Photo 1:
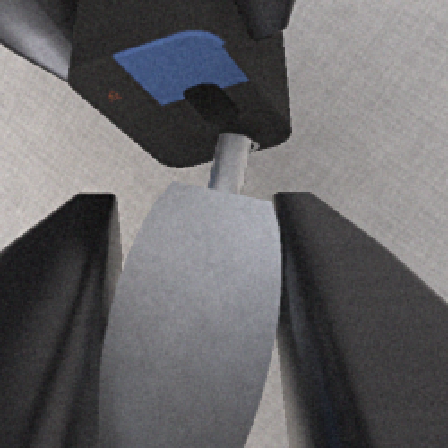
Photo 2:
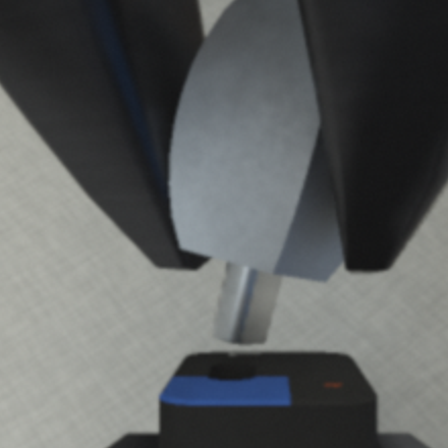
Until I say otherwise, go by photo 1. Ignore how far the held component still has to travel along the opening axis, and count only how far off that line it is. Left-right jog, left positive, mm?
2.4 mm

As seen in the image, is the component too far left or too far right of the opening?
Too far right

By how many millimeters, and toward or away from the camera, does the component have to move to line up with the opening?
5.7 mm toward the camera.

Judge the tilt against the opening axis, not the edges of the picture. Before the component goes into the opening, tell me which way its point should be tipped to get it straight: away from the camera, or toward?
Away

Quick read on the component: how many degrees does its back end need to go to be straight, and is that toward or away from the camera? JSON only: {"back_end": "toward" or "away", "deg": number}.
{"back_end": "toward", "deg": 6.7}

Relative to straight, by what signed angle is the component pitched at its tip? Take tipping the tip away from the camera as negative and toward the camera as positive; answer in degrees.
+6.7°

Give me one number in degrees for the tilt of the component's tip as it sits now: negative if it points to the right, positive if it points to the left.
-12.7°

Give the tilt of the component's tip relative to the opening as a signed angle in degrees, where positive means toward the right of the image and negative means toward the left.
+12.7°

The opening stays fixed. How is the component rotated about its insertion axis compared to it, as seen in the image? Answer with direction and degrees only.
clockwise 27.6 degrees

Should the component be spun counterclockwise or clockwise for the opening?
Counterclockwise

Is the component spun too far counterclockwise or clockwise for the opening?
Clockwise
